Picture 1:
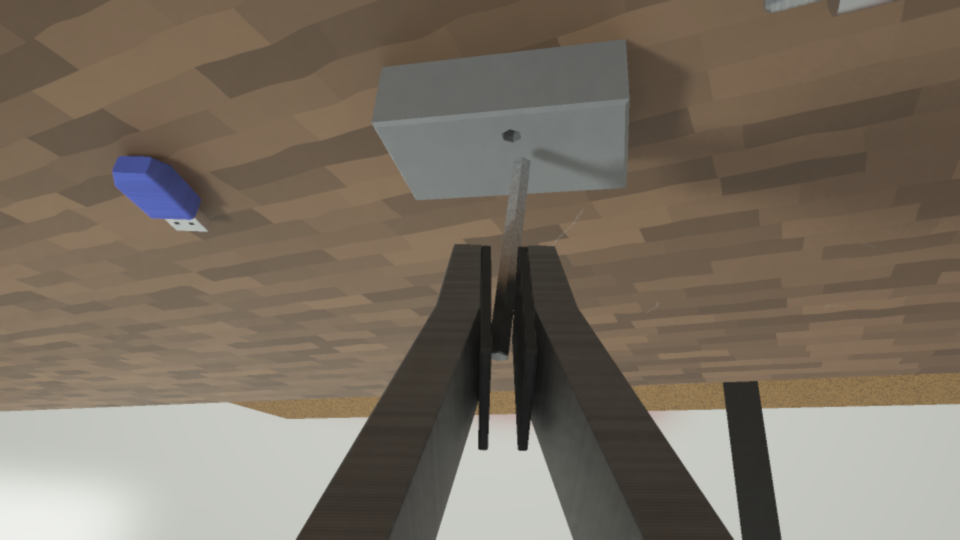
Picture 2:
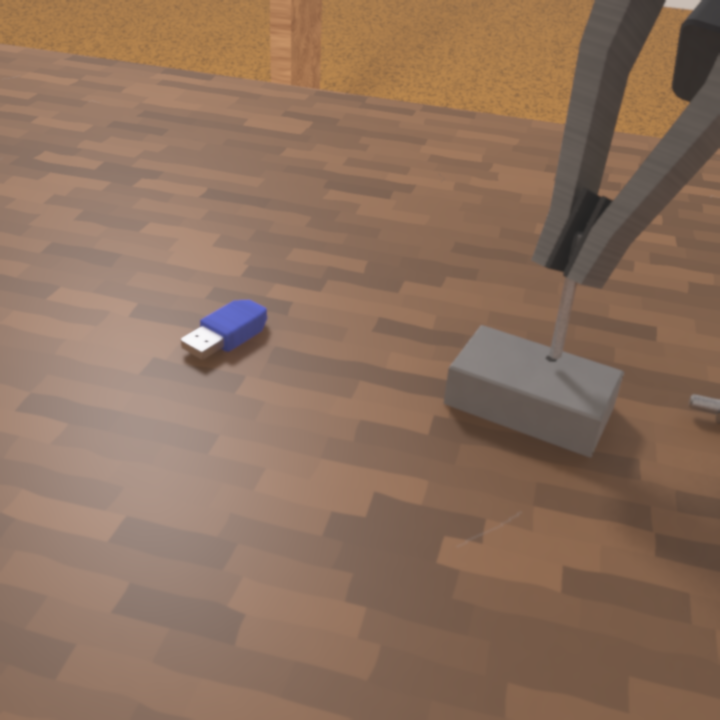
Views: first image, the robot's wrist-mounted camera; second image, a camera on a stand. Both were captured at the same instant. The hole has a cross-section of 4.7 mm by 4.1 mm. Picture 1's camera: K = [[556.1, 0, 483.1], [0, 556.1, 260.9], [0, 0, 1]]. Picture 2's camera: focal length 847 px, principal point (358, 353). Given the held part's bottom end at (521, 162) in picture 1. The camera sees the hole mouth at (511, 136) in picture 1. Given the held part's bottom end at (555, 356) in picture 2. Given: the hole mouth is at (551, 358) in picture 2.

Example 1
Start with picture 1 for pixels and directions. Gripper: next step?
Tilt the held part's rear end 3° right and 6° away from the camera, pivoting on its tip. Turn it 13° counterclockwise, as seen from its rear end. Move the held part 2.7 mm left and 3.7 mm towards the camera. Then guide it straight in.
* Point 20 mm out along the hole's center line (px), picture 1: (507, 212)
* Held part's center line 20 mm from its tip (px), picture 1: (513, 233)
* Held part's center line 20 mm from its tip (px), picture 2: (565, 307)
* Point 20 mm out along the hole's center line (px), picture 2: (561, 313)
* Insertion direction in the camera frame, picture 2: [-0.05, 0.80, 0.60]
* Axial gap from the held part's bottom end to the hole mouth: 4.4 mm
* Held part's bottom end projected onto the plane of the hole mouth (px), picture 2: (552, 366)
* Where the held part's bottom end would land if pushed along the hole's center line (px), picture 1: (522, 146)

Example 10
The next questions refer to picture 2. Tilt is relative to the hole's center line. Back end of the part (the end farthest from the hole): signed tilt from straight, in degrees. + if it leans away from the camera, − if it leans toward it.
7°

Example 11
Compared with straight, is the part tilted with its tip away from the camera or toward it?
It's tilted with its tip toward the camera.
